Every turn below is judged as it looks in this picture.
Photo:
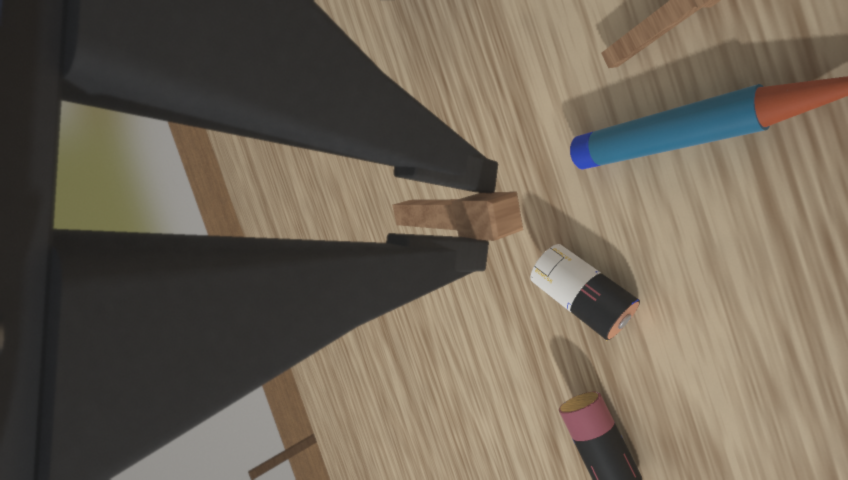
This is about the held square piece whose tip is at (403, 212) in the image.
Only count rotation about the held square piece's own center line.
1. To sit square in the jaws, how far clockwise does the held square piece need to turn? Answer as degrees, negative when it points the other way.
19.8
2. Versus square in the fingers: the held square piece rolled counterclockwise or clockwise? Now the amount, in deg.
19.8° counterclockwise
